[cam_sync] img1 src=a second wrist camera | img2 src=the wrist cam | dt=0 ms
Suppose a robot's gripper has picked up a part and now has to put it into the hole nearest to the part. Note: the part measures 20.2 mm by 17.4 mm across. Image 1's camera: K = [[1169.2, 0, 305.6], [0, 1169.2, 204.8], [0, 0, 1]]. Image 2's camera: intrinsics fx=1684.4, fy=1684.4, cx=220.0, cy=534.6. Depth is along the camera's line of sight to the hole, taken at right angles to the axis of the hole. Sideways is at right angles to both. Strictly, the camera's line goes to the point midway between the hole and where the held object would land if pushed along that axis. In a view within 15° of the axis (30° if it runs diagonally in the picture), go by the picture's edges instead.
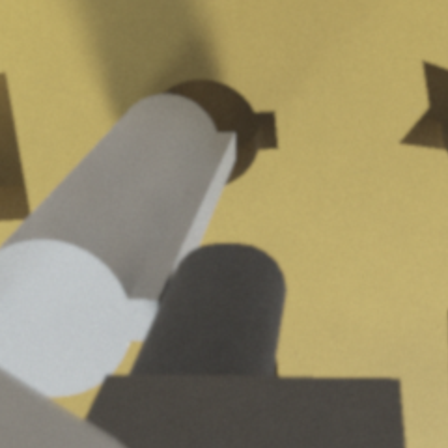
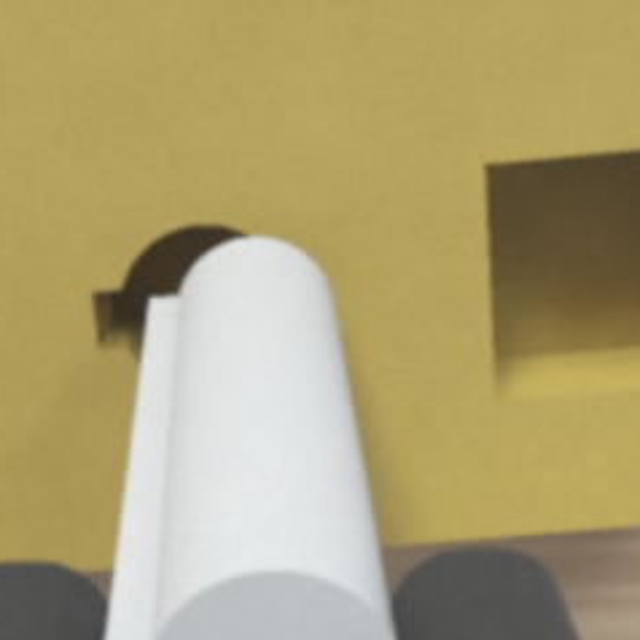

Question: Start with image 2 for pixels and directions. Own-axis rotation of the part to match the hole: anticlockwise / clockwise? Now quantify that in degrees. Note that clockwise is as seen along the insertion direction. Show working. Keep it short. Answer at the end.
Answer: Across its tip, its midline runs from [164, 317] to [346, 311]
Matched to the hole, that would run from [165, 323] to [346, 305]
So it's rolled about 4° clockwise
Answer: Anticlockwise, 4°
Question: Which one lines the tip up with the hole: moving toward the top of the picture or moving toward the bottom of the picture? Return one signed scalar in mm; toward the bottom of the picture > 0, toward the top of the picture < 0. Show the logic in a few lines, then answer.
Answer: Tip at [255, 314], hole at [205, 311]
Gap along the axis ≈ 4.1 mm
Pushed straight in, it lands at [255, 306]
Its miss has a component of 5.2 px toward the top of the picture
Scale that way ≈ 8.69 px/mm
Offset = 5.2 / 8.69 = 0.6 mm
Answer: 0.6
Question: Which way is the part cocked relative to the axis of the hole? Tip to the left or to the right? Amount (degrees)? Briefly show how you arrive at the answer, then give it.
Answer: Tip at [255, 314]
50 mm back along its center line: [264, 502]
If it were straight, that would be at [248, 446]
The difference has a component of 16.7 px to the right
At about 11.94 px/mm, that's 16.7 / 11.94 = 1.4 mm
Its rear end leans asin(1.4 / 50) = 2° that way, so its tip points to the left
Answer: Left, 2°
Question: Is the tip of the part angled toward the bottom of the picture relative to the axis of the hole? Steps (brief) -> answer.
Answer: Tip at [255, 314]
50 mm back along its center line: [264, 502]
If it were straight, that would be at [248, 446]
The difference has a component of 56.6 px toward the bottom of the picture
At about 11.36 px/mm, that's 56.6 / 11.36 = 5.0 mm
Its rear end leans asin(5.0 / 50) = 6° that way, so its tip points toward the top of the picture
Answer: No
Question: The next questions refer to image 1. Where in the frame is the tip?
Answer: [167, 145]
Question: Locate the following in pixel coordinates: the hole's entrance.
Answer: [203, 134]
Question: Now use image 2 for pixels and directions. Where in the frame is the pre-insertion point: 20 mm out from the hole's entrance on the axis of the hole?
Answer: [198, 354]
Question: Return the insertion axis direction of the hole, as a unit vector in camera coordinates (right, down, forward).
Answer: [0.03, -0.34, 0.94]
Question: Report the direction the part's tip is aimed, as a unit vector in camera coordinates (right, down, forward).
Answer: [0.00, -0.43, 0.90]
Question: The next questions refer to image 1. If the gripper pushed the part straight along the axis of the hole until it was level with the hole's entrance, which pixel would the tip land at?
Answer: [170, 137]
